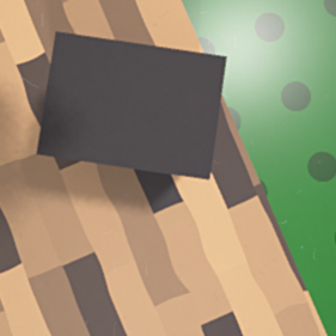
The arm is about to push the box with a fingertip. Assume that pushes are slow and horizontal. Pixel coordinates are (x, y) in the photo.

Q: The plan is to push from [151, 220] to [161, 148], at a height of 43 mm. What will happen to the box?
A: It slides, and turns counterclockwise by about 10° (seen from above).
